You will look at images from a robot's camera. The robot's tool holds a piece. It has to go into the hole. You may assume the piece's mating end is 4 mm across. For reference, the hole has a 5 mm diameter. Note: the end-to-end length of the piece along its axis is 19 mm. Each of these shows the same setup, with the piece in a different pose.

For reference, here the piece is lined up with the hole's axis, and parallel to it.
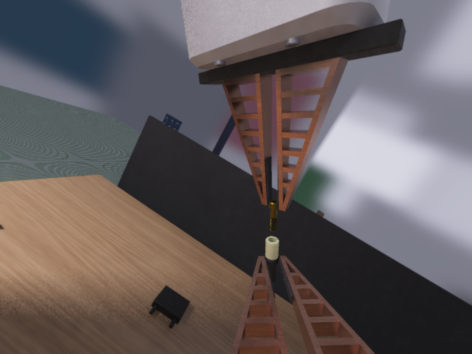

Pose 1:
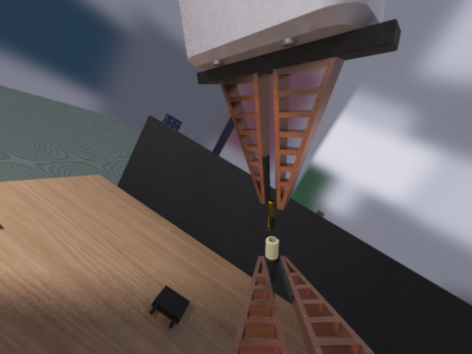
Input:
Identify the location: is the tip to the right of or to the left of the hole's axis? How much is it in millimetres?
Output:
left, 1.1 mm
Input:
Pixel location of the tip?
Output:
(271, 228)
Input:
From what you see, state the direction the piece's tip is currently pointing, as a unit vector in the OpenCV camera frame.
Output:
[0.01, 0.96, 0.29]

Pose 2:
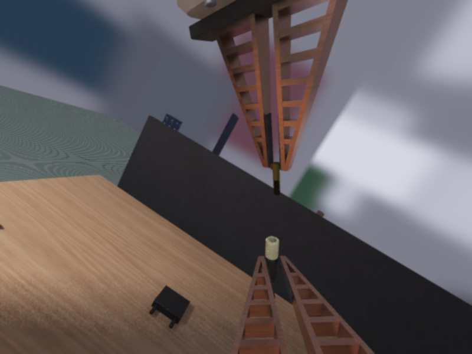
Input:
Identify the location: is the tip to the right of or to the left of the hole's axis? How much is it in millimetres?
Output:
right, 1.1 mm
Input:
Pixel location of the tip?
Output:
(276, 194)
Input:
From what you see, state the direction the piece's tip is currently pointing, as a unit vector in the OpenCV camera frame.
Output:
[0.08, 0.97, 0.22]
